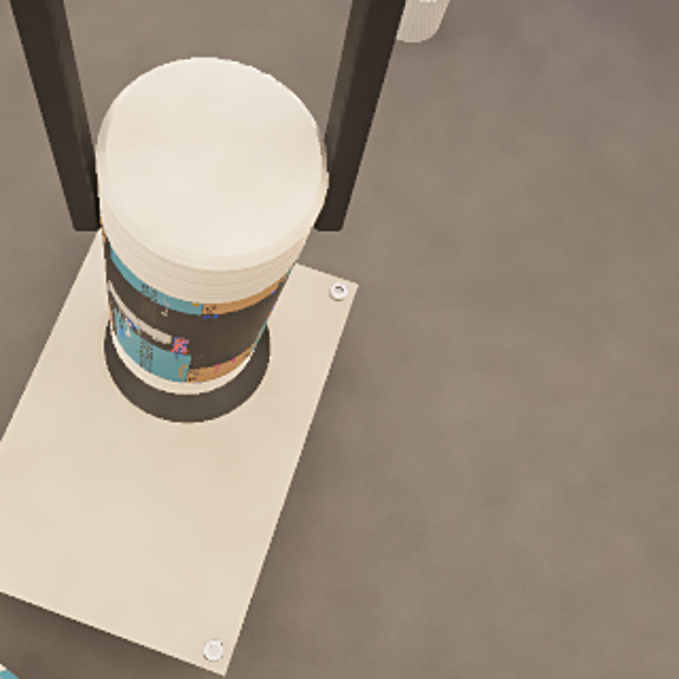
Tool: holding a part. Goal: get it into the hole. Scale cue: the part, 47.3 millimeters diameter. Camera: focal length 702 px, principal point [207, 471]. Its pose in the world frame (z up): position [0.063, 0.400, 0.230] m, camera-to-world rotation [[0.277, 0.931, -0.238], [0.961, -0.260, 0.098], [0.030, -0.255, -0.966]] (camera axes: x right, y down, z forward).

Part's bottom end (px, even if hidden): [184, 325]
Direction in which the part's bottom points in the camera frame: [-0.10, 0.18, 0.98]
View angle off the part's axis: 22°
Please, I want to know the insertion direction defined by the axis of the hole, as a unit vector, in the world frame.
[0.00, 0.00, -1.00]
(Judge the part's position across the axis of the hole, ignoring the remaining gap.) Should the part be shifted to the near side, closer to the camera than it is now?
Yes
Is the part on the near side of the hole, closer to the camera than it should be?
No
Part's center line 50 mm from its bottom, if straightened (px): [184, 235]
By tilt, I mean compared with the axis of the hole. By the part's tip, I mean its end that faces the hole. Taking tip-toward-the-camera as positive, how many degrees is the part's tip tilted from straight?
-4 degrees
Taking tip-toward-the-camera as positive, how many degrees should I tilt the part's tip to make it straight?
4 degrees
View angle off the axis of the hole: 25°
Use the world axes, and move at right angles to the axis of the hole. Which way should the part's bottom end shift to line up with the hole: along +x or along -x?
+x
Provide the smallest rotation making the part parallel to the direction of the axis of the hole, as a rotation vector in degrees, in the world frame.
[3, -5, 0]
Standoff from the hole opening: 4.2 mm
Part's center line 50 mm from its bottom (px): [198, 249]
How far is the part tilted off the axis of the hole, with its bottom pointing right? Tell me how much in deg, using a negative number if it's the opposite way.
-4
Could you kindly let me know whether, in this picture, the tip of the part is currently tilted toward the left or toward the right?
The tip is tilted toward the left.
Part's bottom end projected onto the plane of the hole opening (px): [184, 331]
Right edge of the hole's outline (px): [271, 343]
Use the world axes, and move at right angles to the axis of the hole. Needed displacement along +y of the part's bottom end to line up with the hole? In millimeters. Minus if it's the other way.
-0.2
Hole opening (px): [187, 342]
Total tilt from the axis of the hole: 6°
